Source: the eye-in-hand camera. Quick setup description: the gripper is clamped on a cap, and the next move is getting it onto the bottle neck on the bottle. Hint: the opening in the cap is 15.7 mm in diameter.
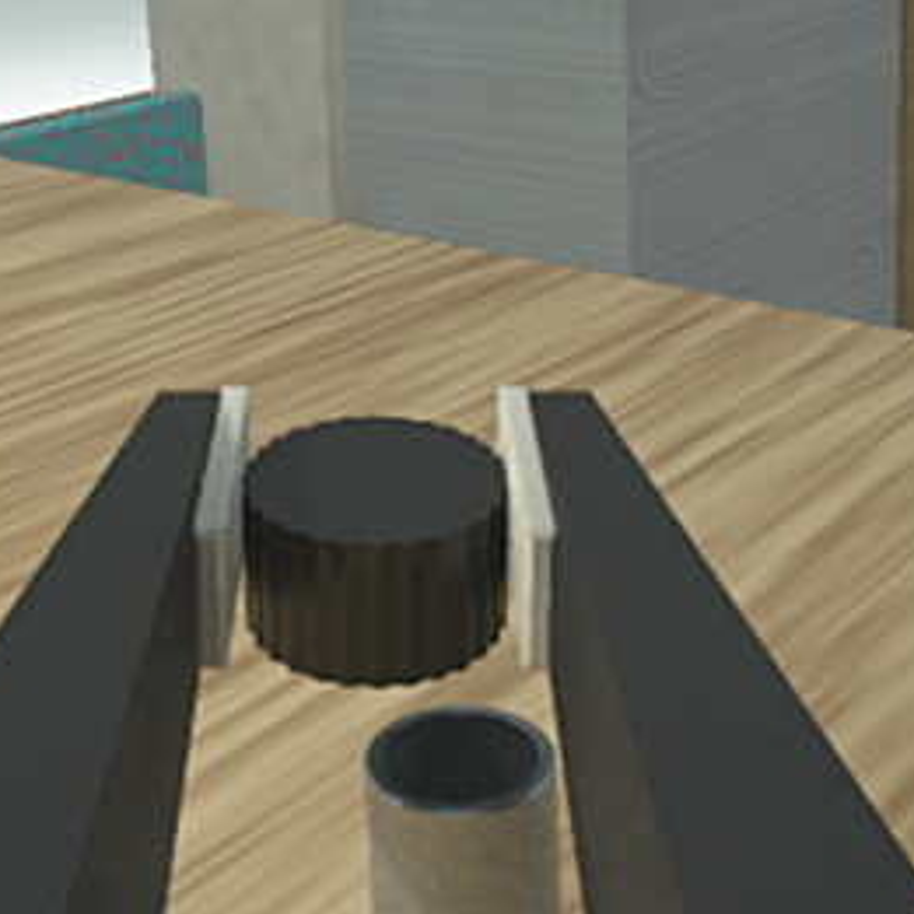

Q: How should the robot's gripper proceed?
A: Tilt the cap's top 3° to the left and 5° away from the viewer, pivoting on its bottom. Shift the cap 5.8 mm to the right and 7.2 mm toward the viewer. Then slide it straight on.
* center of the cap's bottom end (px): [376, 610]
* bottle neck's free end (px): [459, 755]
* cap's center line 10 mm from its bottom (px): [375, 495]
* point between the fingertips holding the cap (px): [374, 445]
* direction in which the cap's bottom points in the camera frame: [0.00, 0.96, 0.29]
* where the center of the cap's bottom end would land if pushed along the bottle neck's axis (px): [381, 706]
